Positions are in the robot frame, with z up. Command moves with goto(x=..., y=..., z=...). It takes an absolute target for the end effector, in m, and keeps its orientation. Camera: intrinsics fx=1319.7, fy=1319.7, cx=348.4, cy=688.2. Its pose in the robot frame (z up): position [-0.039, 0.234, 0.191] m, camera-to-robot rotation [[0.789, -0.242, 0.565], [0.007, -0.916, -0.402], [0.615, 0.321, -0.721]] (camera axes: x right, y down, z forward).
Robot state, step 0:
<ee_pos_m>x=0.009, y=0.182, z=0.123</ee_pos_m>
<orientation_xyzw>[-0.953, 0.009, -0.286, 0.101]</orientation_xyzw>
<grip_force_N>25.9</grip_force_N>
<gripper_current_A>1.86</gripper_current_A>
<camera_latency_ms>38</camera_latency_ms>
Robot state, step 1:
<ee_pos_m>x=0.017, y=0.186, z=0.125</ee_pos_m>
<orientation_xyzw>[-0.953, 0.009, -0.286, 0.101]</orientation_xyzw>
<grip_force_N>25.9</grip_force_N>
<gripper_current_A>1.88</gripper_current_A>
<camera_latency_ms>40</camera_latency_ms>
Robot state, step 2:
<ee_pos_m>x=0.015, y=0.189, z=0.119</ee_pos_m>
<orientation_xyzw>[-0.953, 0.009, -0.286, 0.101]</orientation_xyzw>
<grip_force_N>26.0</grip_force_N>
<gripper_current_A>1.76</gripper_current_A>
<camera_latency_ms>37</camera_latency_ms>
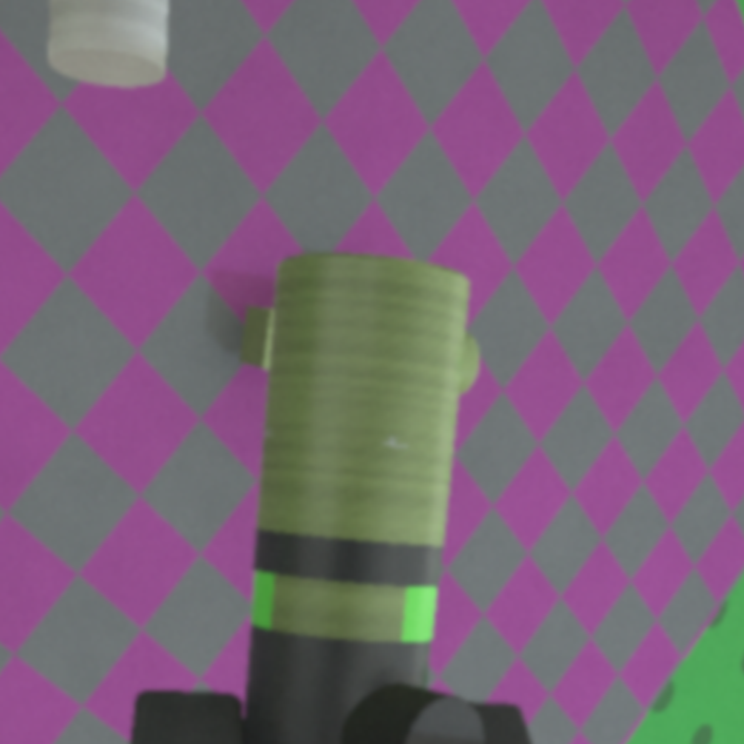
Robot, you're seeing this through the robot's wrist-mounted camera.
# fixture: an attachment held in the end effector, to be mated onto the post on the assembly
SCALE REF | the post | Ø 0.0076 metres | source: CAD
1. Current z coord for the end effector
0.119

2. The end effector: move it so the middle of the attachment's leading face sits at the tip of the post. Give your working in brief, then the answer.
Now at x=0.015, y=0.189, z=0.119
Move by x=-0.014, y=0.013, z=-0.012
x: 0.015 - 0.014 = 0.001
y: 0.189 + 0.013 = 0.202
z: 0.119 - 0.012 = 0.107
So: goto(x=0.001, y=0.202, z=0.107)

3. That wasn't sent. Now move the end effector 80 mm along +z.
goto(x=0.015, y=0.189, z=0.199)

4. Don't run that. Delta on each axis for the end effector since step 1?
x=-0.002, y=0.003, z=-0.006

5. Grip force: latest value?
26.0 N
